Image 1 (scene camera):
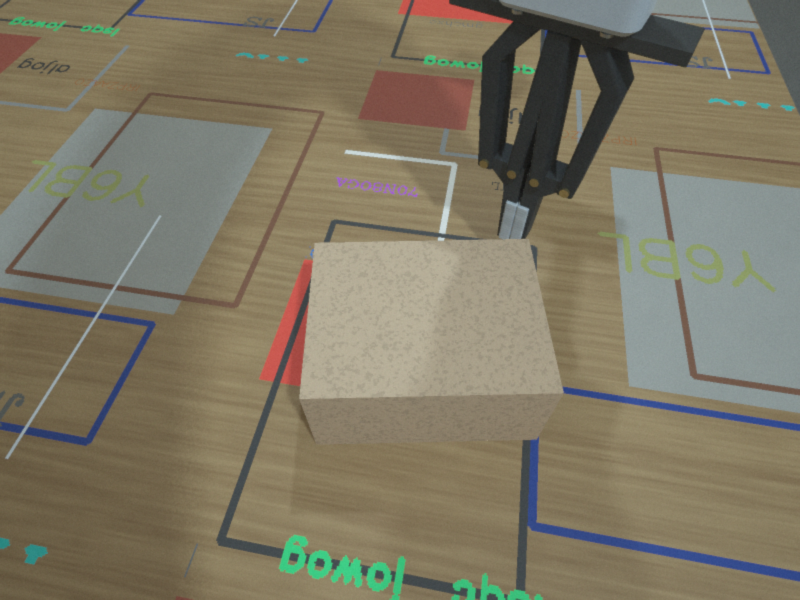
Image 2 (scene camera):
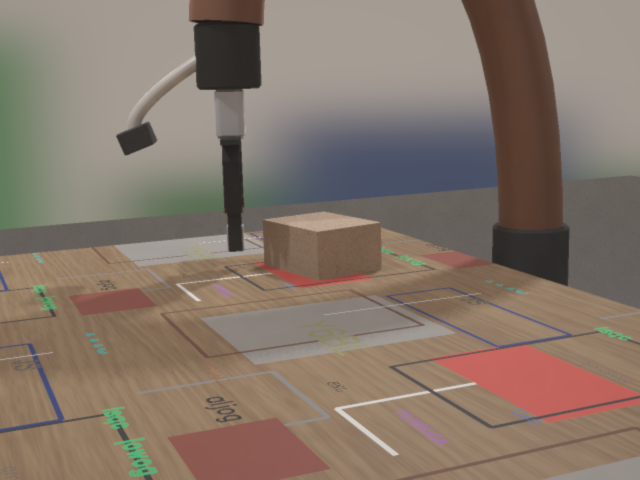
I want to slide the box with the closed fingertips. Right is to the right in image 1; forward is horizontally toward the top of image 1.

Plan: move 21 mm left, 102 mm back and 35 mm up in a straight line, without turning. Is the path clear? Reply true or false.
false
